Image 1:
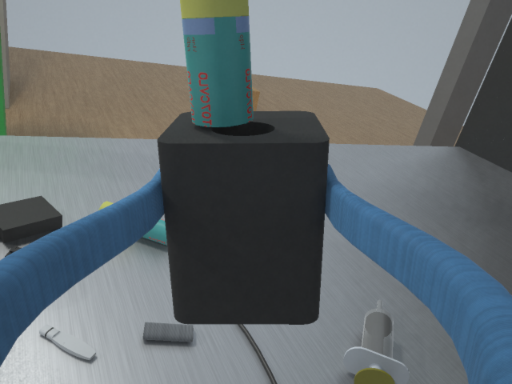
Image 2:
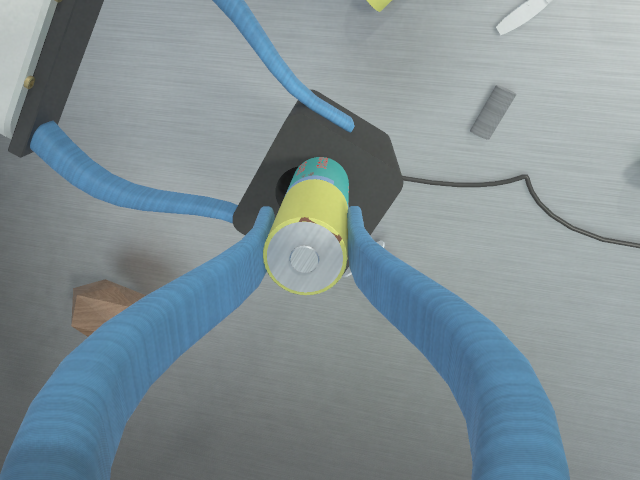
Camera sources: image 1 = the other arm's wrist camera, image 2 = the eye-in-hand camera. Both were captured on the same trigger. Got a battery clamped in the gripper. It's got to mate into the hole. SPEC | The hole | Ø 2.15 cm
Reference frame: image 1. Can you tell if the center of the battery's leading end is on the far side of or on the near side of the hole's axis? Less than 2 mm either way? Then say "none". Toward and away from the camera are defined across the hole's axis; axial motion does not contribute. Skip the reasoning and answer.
Far side
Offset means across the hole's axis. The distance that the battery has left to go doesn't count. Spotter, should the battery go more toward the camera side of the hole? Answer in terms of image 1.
Yes
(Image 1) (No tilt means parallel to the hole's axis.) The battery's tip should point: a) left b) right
a
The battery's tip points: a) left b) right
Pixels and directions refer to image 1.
b
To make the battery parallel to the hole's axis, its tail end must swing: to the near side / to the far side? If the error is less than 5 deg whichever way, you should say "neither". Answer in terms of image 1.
neither
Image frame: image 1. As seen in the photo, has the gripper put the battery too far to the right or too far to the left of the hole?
It has put it too far to the left.
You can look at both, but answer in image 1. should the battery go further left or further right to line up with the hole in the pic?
further right
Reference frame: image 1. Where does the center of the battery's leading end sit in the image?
(223, 120)
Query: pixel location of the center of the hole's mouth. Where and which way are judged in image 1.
(243, 128)
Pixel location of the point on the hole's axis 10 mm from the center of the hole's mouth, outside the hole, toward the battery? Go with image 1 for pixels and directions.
(242, 98)
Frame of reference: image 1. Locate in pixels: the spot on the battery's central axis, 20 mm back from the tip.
(218, 59)
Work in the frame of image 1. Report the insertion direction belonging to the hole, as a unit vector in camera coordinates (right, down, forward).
[0.01, 0.93, 0.37]
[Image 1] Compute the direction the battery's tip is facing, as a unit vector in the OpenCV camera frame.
[0.04, 0.92, 0.39]
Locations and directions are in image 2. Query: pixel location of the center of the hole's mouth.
(303, 193)
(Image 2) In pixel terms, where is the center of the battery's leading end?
(320, 184)
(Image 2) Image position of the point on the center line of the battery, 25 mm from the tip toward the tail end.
(316, 204)
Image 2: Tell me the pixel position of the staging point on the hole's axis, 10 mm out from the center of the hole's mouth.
(301, 202)
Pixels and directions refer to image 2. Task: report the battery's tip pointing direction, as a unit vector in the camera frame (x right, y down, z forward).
[0.06, -0.36, 0.93]
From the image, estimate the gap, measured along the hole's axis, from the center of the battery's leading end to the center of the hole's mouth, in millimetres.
1.9
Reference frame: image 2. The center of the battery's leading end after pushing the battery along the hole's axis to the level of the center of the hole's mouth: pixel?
(320, 183)
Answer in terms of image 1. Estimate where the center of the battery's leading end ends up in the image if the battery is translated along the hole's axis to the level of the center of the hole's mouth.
(223, 126)
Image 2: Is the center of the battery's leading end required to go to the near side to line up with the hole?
No
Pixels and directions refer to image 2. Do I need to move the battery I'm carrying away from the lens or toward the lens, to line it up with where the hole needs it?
I need to move it away from the lens.
